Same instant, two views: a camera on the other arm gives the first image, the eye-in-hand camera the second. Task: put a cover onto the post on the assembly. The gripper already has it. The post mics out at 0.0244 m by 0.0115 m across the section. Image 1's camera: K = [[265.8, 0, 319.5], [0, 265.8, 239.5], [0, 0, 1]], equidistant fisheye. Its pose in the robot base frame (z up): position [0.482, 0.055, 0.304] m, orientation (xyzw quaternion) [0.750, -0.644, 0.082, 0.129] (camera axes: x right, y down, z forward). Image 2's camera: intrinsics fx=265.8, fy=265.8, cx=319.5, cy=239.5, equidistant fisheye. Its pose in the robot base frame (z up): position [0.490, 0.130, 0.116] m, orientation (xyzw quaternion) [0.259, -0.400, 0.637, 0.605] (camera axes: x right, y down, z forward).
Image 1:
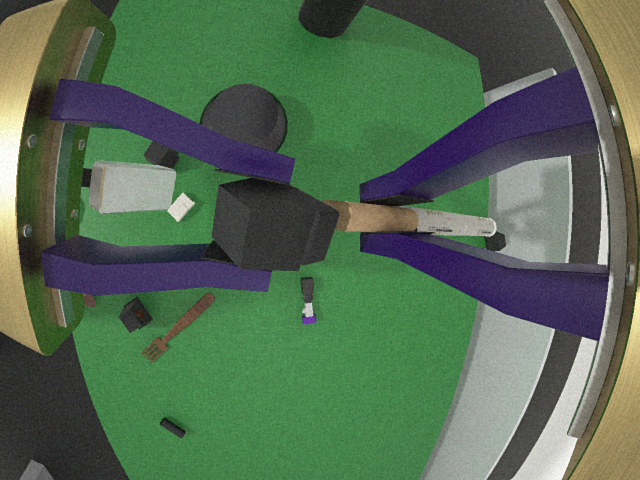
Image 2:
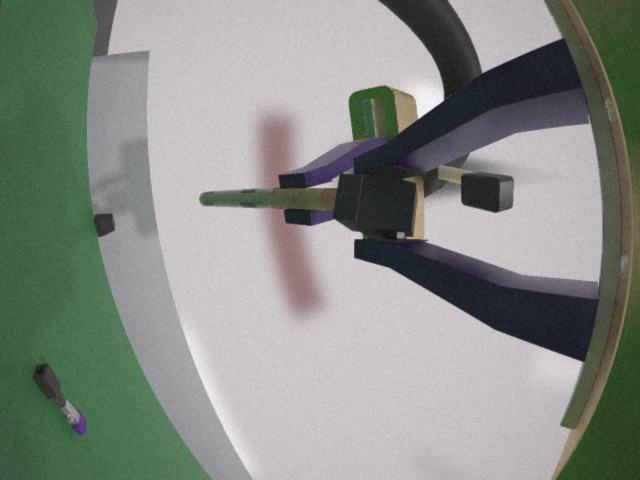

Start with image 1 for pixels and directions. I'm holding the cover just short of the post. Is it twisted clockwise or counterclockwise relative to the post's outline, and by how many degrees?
Clockwise, 19 degrees.
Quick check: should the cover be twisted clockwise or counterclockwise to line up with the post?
counterclockwise
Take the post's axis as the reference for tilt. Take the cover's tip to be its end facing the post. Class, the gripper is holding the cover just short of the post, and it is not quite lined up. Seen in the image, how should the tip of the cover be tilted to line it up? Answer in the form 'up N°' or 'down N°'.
down 5°
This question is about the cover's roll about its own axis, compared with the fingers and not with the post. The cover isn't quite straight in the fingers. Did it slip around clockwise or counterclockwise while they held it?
It slipped around clockwise, 10 degrees.
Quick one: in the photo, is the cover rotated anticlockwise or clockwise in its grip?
It's rotated clockwise in its grip.
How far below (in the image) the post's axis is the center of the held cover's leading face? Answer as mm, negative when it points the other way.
2.2
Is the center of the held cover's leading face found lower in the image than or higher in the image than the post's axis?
Lower
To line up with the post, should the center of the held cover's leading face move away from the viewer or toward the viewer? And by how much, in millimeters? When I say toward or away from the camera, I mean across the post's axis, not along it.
Toward, 5.5 mm
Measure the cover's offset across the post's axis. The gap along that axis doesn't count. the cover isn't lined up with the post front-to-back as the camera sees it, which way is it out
back, away from the camera
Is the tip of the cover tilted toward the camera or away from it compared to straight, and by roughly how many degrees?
Away from the camera, 16°
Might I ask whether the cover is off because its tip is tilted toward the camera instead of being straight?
No
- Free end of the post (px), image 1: (333, 214)
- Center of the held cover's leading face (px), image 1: (302, 218)
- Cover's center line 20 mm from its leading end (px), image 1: (261, 222)
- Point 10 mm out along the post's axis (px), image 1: (311, 213)
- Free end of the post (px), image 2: (335, 198)
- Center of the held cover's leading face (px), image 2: (346, 205)
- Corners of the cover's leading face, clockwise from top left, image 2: (339, 172), (358, 195), (352, 231), (331, 218)
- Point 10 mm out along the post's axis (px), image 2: (351, 199)
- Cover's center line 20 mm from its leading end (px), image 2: (387, 208)
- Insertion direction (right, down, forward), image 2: [-0.76, -0.12, 0.64]
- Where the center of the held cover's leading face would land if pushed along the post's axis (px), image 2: (329, 204)
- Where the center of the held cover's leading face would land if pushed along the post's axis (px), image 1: (325, 219)
